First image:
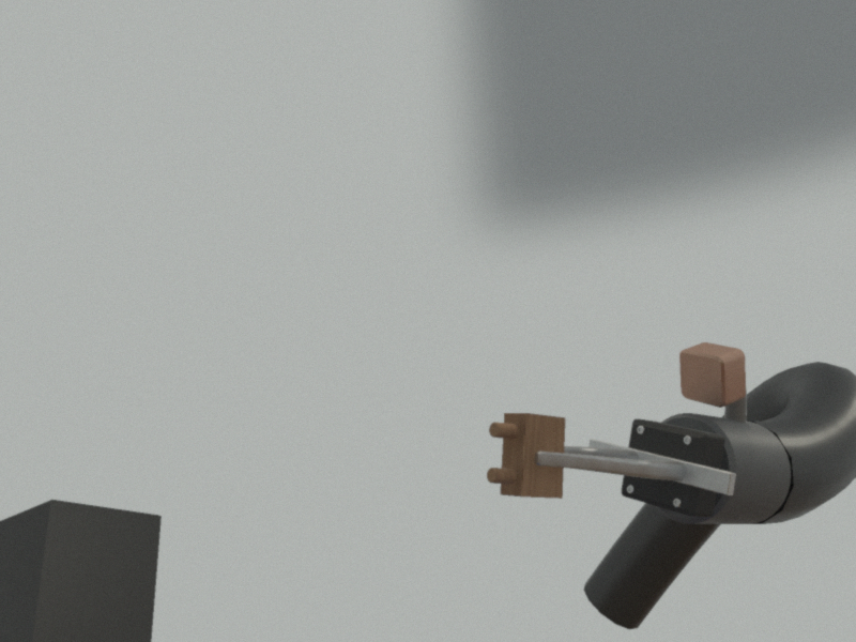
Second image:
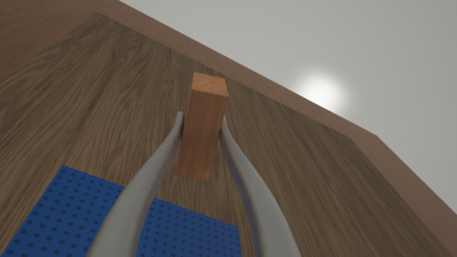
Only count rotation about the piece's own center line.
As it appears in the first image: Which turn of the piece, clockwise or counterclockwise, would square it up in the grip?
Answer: clockwise
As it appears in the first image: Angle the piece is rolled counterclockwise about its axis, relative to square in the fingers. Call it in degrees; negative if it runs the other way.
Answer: +10
